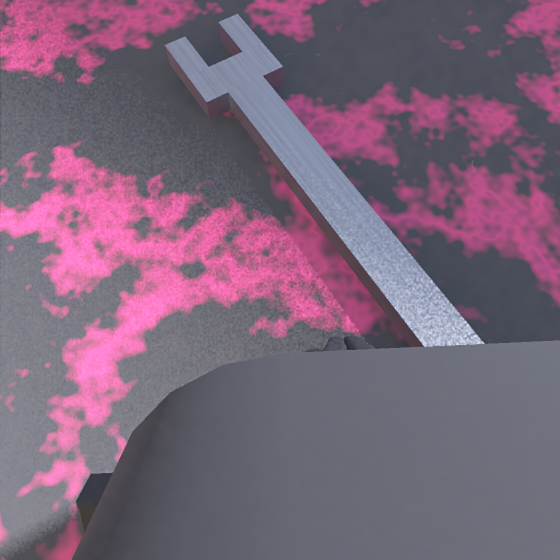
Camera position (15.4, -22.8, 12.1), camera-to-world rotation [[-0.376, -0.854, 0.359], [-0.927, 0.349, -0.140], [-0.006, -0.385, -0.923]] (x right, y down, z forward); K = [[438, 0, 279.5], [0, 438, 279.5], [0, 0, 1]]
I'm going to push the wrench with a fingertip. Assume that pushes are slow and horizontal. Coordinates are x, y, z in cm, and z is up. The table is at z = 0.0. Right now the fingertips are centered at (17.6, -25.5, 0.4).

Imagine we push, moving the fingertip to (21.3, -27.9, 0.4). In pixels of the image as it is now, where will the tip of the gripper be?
(364, 206)

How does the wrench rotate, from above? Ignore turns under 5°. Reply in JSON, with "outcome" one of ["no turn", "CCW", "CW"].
{"outcome": "CCW"}
